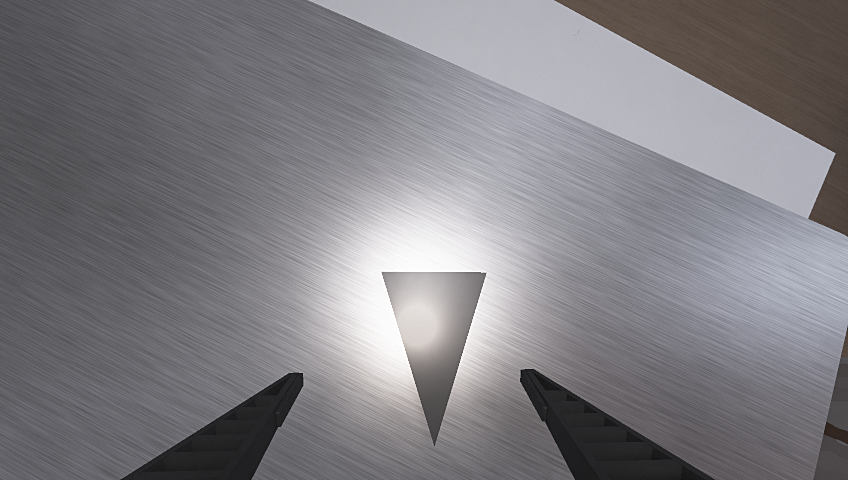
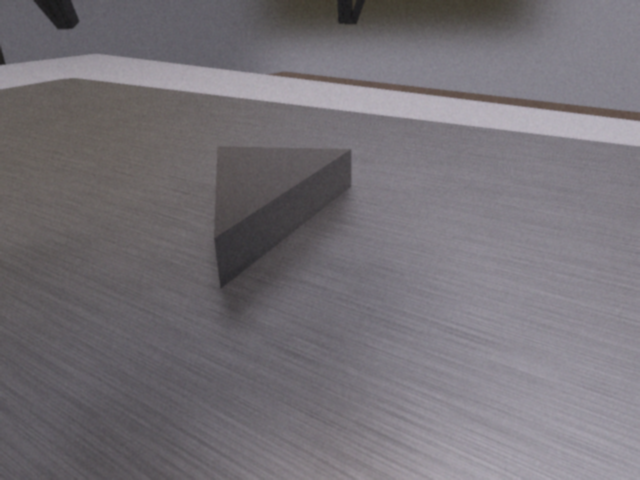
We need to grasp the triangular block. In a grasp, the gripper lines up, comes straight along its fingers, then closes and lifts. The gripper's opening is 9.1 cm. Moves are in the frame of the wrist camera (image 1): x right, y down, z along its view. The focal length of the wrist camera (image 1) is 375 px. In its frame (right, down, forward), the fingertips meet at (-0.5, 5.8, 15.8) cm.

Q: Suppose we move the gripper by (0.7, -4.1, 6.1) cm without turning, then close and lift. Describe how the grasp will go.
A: The fingers miss it, and close on air.
